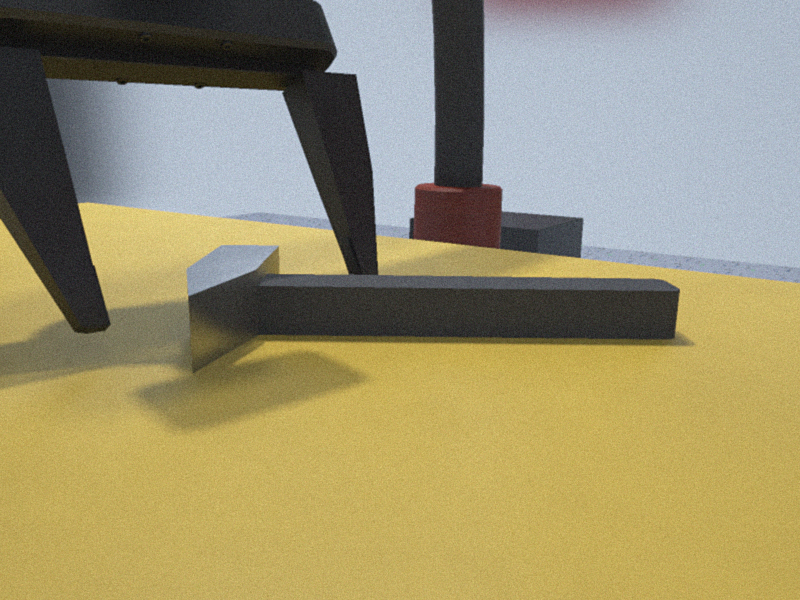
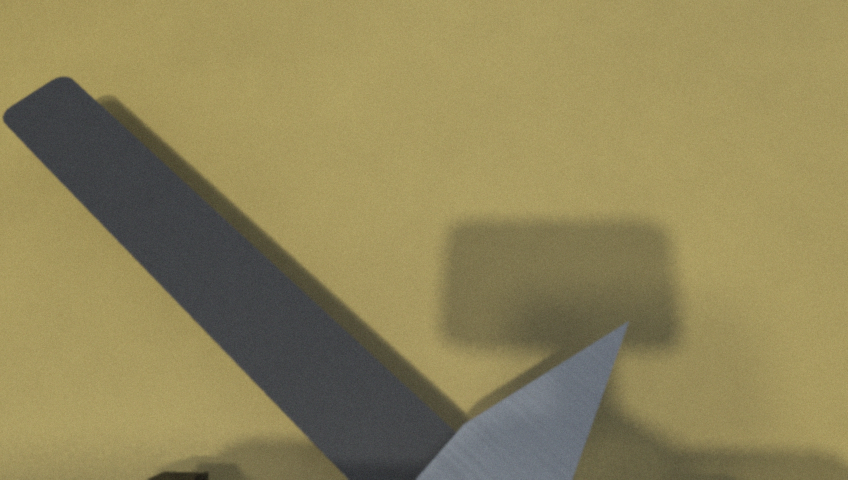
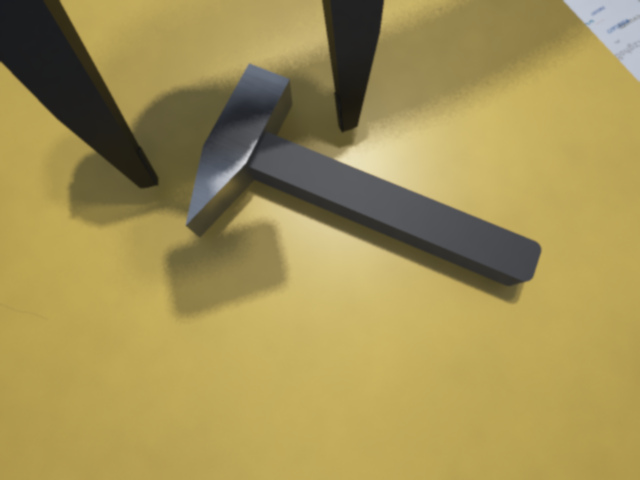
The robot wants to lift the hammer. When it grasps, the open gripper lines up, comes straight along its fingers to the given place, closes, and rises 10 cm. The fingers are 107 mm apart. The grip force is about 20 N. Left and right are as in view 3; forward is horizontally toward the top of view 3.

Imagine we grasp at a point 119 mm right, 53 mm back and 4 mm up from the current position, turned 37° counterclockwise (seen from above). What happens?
It swings in the fingers, since they grip too far from its center of mass.
